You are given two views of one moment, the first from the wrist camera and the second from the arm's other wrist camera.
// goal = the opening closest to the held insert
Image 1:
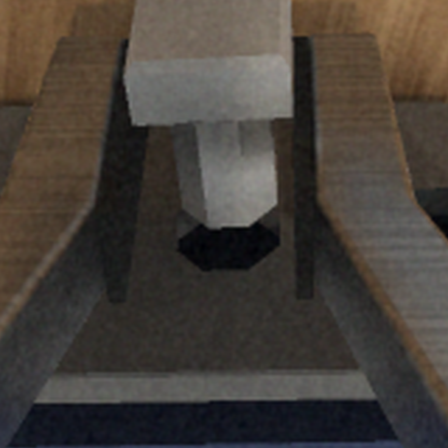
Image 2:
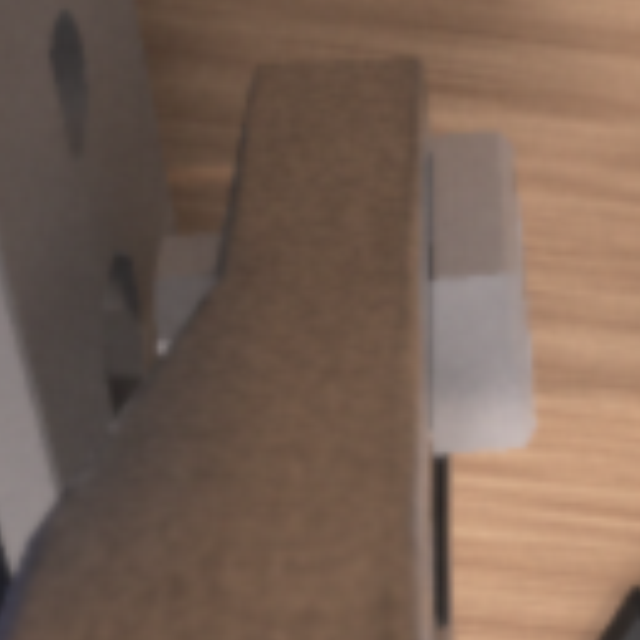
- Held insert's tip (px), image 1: (230, 192)
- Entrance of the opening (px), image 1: (227, 229)
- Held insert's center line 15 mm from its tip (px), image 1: (219, 99)
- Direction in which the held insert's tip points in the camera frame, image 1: [0.05, 0.82, 0.57]
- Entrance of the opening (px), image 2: (123, 338)
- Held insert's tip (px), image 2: (172, 314)
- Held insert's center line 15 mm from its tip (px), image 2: (365, 298)
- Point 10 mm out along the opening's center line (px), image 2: (254, 332)
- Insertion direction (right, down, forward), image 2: [-1.00, 0.05, 0.01]
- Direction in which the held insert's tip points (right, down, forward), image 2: [-1.00, 0.09, 0.03]
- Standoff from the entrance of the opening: 3.3 mm
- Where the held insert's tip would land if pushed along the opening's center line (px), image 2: (130, 316)
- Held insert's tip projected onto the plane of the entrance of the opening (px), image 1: (231, 211)
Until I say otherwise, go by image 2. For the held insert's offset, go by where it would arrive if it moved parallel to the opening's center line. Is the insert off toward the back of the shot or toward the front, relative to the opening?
Toward the back
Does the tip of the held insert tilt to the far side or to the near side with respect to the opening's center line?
Far side
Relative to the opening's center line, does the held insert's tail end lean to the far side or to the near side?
Near side
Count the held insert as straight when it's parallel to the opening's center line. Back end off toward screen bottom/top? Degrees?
Toward screen top, 2°
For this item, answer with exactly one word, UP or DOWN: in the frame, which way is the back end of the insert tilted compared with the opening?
UP
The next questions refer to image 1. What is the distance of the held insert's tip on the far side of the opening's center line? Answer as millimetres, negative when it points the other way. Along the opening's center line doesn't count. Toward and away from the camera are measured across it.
+2.9
